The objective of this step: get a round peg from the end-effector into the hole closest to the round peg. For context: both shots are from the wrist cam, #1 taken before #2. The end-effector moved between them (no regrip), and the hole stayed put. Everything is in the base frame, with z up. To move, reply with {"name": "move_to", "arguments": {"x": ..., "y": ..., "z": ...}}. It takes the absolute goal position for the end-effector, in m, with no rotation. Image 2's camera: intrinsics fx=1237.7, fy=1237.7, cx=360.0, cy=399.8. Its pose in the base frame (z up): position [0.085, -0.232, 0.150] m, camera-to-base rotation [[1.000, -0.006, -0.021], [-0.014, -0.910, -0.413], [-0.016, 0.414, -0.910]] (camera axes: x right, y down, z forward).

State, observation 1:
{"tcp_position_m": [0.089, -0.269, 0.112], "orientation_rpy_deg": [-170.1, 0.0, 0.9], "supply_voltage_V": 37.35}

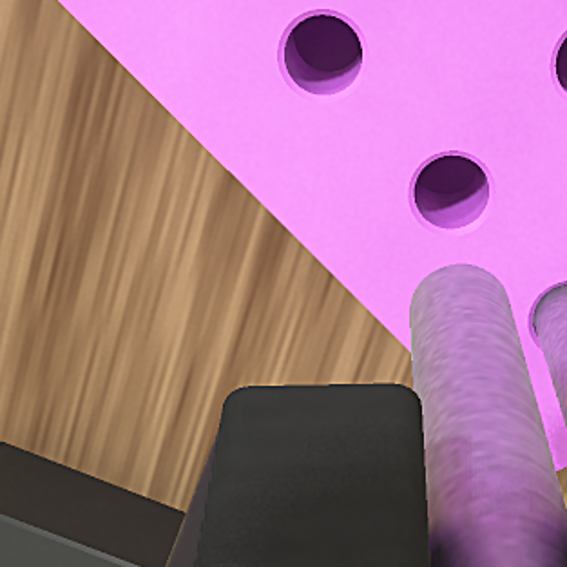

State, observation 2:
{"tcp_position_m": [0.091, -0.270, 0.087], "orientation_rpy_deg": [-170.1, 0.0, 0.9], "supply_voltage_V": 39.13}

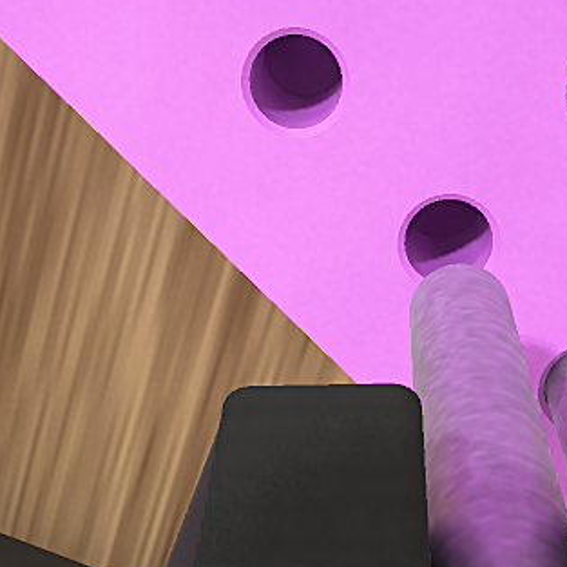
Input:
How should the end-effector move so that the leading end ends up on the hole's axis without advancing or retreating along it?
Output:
{"name": "move_to", "arguments": {"x": 0.091, "y": -0.270, "z": 0.087}}

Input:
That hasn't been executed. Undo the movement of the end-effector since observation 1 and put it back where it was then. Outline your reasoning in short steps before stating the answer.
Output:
Now at [0.091, -0.270, 0.087]
Move by [-0.002, 0.001, 0.025]
x: 0.091 - 0.002 = 0.089
y: -0.270 + 0.001 = -0.269
z: 0.087 + 0.025 = 0.112
Answer: {"name": "move_to", "arguments": {"x": 0.089, "y": -0.269, "z": 0.112}}
